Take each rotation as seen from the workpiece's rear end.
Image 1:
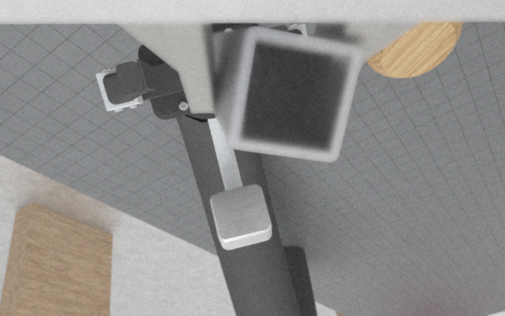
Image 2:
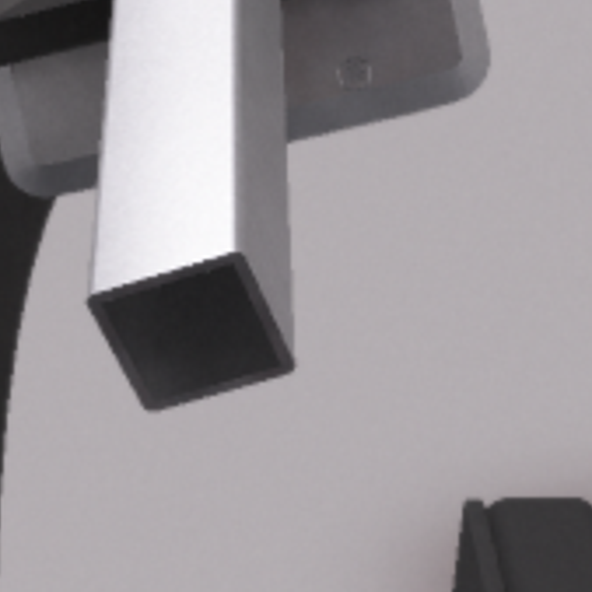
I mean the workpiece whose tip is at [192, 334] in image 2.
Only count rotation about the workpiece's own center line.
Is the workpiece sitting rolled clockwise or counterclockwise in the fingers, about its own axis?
Clockwise
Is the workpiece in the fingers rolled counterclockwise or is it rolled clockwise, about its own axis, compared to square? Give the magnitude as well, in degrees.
10.1° clockwise
